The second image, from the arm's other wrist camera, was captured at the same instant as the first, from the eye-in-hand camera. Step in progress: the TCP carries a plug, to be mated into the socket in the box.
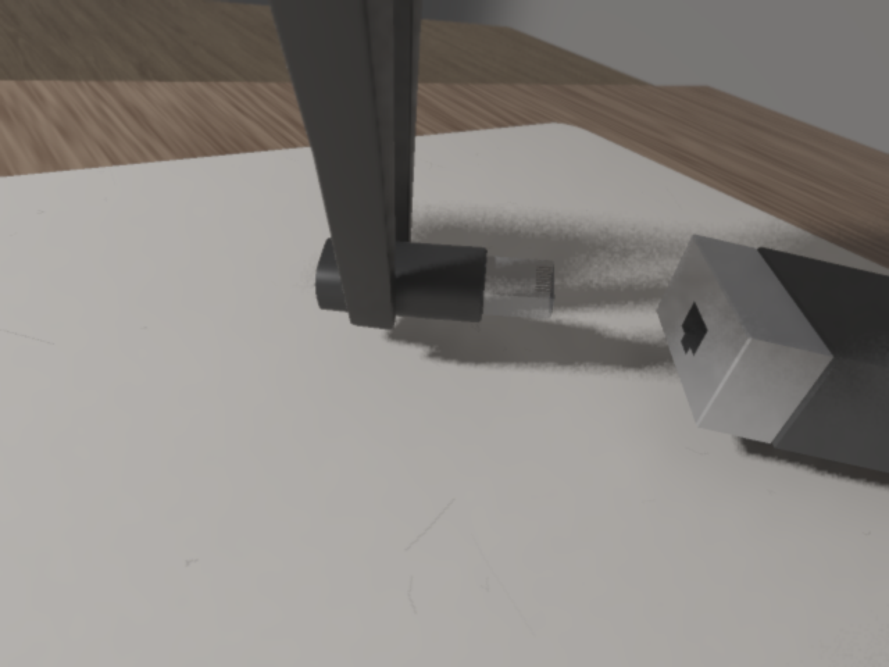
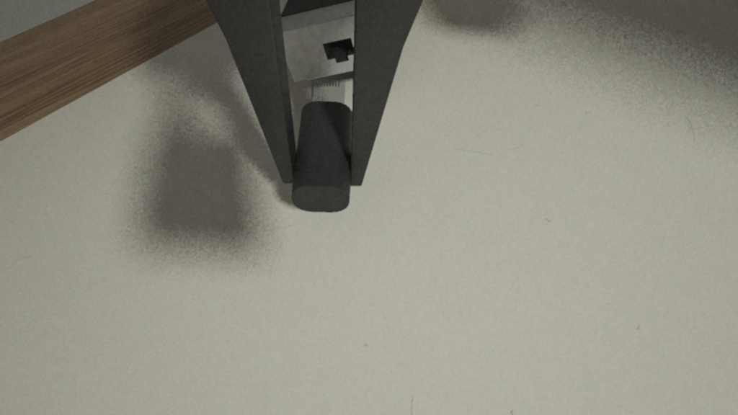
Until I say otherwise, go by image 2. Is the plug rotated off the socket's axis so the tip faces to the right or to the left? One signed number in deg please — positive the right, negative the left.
-4
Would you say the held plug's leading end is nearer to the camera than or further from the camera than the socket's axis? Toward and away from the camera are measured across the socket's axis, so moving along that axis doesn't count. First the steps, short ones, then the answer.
Image 2: tip at (329, 86), socket at (339, 49)
Image 1: tip at (552, 289), socket at (694, 327)
Let g be the gap along the axis, d the offset away from image 2's camera, and s the offset to the right in image 2
s ≈ -1.0 mm
In image 2 it looks 13.2 mm out along the axis: 0.43 g + 0.9 d + 0.01 s = 13.2
In image 1 it looks 30.0 mm out along the axis: 0.92 g + 0.33 d - 0.23 s = 30.0
Solving: g = 32.7 mm, d = -0.9 mm
Answer: nearer
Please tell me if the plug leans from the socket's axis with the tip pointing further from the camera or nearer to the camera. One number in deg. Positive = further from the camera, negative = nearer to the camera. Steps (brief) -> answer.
Tip at (329, 86)
50 mm back along its center line: (320, 197)
If it were straight, that would be at (311, 176)
The difference has a component of 19.9 px further from the camera
At about 2.56 px/mm, that's 19.9 / 2.56 = 7.8 mm
Its tail end leans asin(7.8 / 50) = 9° that way, so its tip points nearer to the camera
Answer: -9
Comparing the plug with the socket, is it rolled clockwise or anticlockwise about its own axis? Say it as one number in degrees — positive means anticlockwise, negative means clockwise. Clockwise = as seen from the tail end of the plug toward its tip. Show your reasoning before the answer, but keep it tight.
Across its tip, its midline runs from (313, 85) to (345, 86)
Matched to the socket, that would run from (314, 89) to (344, 83)
So it's rolled about 16° clockwise
Answer: -16
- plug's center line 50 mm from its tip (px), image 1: (330, 273)
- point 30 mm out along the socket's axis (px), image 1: (563, 298)
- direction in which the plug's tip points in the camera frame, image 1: [0.99, 0.08, -0.07]
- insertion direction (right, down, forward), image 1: [0.98, 0.22, 0.03]
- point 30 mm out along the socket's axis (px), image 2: (332, 85)
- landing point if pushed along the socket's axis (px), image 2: (337, 46)
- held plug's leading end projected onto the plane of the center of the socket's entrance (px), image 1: (696, 322)
